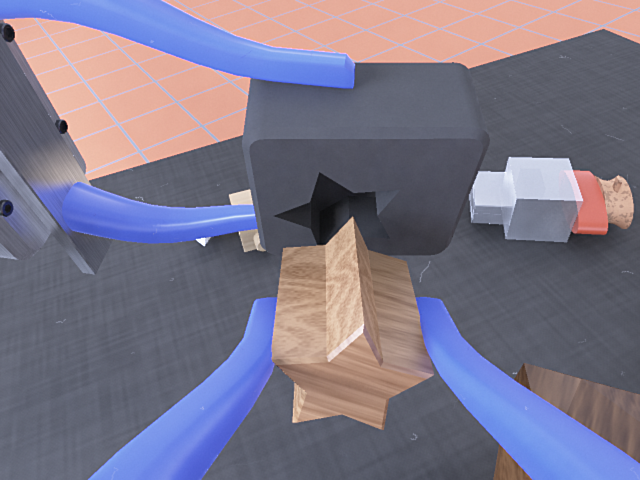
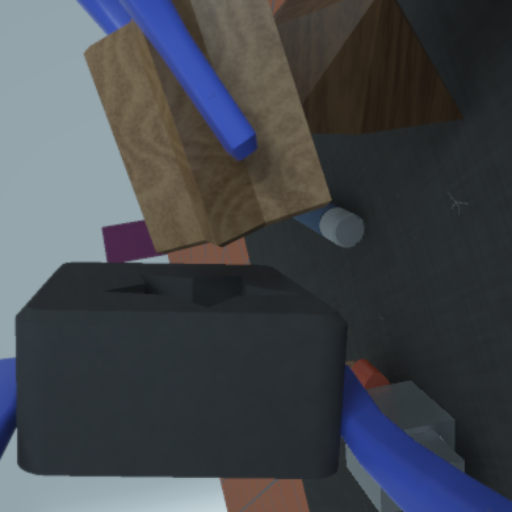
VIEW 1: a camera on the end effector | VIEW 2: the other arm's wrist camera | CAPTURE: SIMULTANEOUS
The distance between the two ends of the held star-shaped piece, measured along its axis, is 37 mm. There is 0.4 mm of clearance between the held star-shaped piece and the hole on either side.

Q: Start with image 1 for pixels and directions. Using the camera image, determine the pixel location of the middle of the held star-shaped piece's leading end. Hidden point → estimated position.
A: [342, 268]

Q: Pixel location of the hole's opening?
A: [340, 215]

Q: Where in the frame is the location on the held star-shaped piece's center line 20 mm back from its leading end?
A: [345, 324]

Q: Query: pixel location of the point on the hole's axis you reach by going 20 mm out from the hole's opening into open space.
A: [342, 285]

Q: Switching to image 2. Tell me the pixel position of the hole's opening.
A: [197, 287]

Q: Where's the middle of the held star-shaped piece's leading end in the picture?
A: [247, 225]

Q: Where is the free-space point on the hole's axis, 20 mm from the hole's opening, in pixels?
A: [201, 169]

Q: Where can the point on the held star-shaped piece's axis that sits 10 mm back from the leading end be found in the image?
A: [227, 169]

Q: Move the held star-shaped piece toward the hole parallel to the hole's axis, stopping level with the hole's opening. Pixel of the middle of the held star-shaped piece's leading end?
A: [244, 287]

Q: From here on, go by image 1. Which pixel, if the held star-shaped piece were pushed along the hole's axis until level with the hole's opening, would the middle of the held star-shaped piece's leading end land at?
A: [341, 234]

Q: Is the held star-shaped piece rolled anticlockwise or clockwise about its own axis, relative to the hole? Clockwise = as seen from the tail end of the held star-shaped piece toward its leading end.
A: clockwise

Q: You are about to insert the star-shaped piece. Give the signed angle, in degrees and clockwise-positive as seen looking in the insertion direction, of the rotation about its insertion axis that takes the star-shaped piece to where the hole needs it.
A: -25°

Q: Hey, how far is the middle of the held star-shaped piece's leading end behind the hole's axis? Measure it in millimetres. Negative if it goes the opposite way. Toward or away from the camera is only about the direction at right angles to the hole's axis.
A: +8

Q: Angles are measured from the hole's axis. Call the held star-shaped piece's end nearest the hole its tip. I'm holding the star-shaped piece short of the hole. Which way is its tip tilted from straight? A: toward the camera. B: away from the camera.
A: B

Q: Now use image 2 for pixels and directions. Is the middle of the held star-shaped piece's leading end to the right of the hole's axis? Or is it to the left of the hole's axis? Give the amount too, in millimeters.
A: 8 mm right

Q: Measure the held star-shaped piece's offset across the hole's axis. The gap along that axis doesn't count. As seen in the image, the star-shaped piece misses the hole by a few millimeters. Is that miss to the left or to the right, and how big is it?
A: To the right, 8 mm
